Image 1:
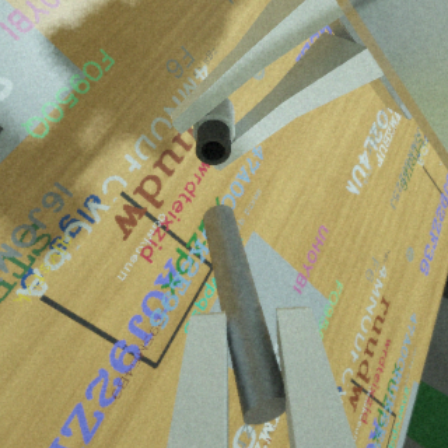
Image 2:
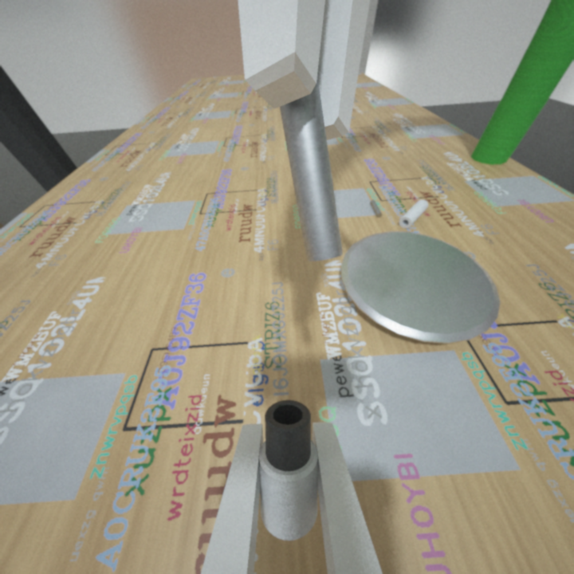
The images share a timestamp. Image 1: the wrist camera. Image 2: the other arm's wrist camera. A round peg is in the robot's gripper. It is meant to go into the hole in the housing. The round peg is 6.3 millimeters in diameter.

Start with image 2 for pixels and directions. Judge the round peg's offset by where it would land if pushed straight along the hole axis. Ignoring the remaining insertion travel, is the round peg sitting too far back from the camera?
No.
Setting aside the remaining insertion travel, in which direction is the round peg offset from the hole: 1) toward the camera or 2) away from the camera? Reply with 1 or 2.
1
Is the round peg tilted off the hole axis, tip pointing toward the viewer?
no
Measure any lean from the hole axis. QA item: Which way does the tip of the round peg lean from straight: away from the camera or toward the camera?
The tip leans 8° away from the camera.
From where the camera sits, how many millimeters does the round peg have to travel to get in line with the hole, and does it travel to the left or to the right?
7.4 mm, to the left
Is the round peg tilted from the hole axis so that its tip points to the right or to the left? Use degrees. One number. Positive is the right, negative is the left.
10
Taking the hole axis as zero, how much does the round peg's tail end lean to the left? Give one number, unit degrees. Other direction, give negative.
10
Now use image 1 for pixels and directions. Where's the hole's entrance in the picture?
[213, 151]
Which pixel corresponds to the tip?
[218, 216]
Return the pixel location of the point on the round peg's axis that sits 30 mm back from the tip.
[263, 397]
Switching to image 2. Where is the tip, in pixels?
[324, 257]
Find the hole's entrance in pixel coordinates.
[287, 413]
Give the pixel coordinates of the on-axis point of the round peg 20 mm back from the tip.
[304, 130]
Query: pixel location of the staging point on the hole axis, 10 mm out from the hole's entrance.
[287, 370]
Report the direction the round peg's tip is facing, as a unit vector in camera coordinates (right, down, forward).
[0.20, 0.96, 0.22]
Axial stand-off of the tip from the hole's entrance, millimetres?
34.8 mm
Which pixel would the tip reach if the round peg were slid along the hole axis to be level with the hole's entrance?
[323, 440]
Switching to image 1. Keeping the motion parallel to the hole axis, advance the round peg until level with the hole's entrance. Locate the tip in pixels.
[220, 121]
